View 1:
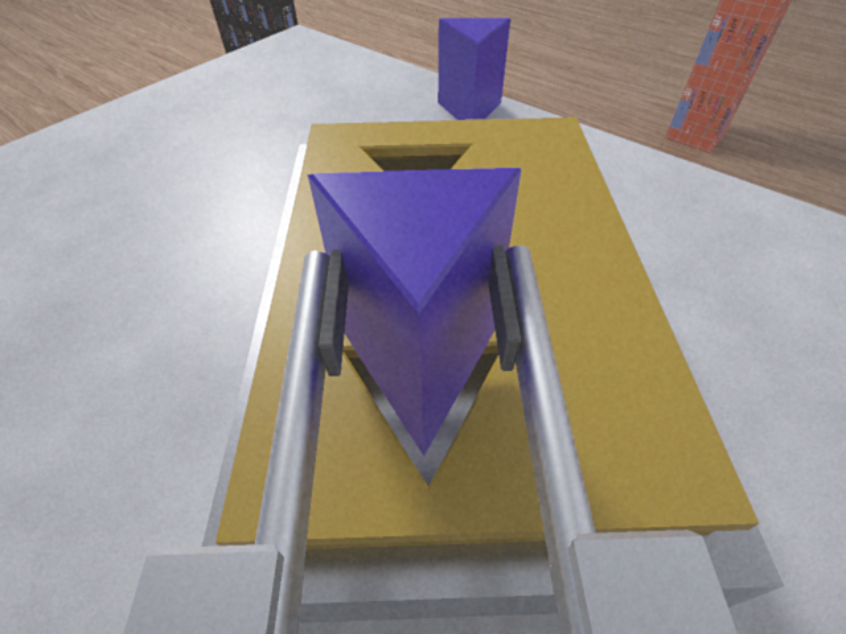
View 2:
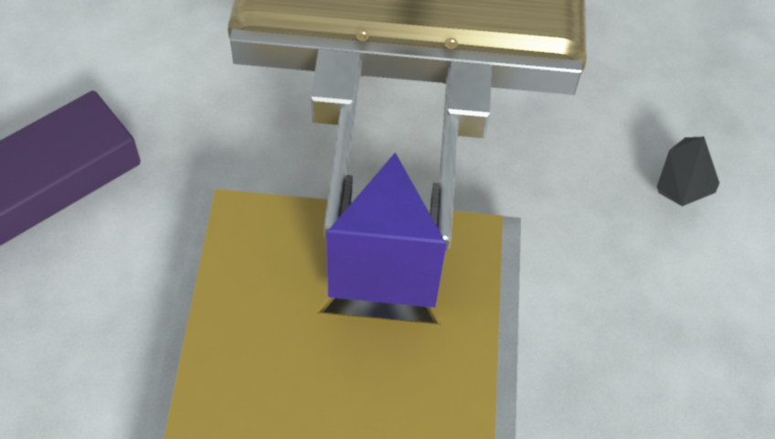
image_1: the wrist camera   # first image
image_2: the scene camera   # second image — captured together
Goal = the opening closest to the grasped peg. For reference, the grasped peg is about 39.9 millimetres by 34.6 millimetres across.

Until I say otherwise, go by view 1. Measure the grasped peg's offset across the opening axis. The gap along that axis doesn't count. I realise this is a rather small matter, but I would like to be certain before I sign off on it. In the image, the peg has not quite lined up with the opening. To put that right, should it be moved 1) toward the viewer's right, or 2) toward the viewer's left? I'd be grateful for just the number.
1

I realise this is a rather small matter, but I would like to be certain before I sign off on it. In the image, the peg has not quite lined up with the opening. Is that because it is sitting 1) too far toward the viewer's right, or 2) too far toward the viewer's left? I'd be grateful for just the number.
2

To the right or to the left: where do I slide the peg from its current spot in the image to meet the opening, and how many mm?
To the right, 0.7 mm
